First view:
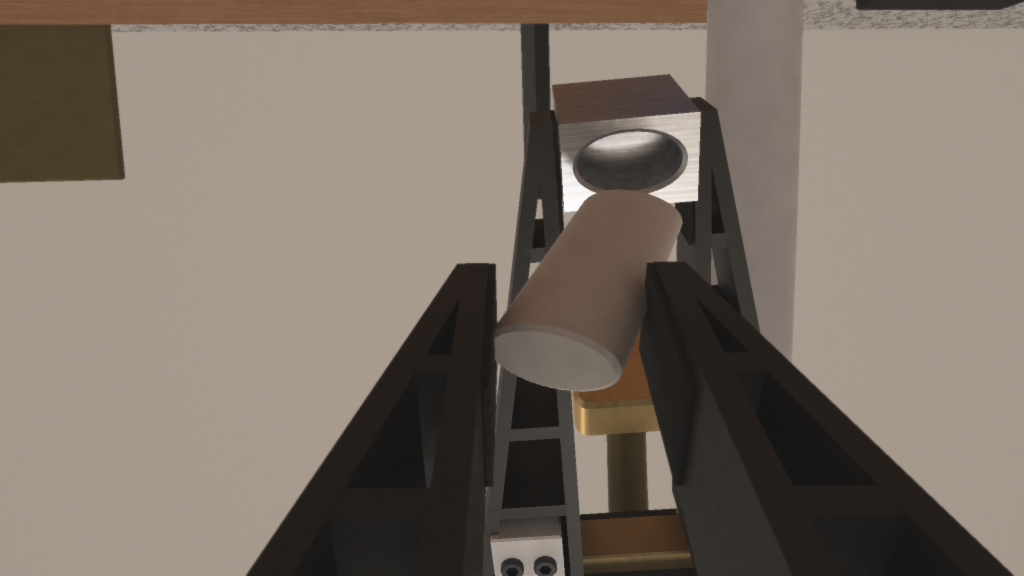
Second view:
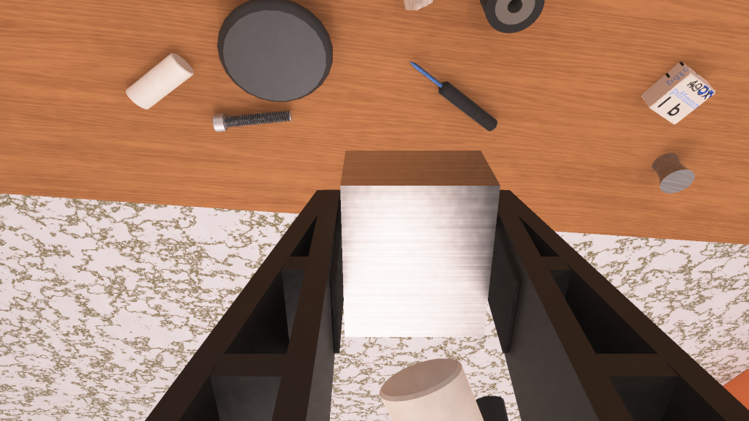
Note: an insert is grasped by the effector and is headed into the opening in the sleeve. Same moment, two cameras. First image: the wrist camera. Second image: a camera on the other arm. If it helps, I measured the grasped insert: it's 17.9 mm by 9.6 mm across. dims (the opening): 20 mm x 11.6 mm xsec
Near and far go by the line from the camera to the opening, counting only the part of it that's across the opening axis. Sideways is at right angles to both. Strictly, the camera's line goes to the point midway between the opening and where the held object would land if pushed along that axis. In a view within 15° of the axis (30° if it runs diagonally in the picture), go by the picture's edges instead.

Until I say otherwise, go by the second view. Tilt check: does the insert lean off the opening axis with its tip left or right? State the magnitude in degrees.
left, 21°

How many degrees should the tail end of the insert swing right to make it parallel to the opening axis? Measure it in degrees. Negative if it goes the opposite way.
-21

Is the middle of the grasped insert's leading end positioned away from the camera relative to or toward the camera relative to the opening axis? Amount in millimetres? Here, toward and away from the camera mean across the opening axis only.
toward, 4 mm

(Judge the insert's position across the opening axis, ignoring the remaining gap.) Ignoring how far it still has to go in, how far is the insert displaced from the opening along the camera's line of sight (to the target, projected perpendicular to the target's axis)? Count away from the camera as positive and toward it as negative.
-4 mm

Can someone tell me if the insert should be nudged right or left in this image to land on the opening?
It should be nudged left.

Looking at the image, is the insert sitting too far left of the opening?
No

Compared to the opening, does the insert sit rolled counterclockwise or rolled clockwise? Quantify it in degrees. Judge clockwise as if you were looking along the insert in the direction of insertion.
clockwise, 5°
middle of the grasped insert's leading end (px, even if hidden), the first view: (631, 214)
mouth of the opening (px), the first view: (630, 163)
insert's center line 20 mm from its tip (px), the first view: (601, 267)
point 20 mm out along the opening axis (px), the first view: (647, 204)
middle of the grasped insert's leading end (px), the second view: (419, 376)
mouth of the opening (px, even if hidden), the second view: (411, 309)
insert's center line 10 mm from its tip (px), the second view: (434, 411)
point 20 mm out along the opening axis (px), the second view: (408, 385)
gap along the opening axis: 14 mm
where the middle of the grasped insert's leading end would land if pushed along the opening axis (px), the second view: (421, 322)
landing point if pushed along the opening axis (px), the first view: (621, 186)

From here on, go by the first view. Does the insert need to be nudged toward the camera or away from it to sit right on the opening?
Toward it

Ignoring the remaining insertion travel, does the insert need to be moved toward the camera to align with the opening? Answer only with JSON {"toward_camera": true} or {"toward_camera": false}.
{"toward_camera": true}
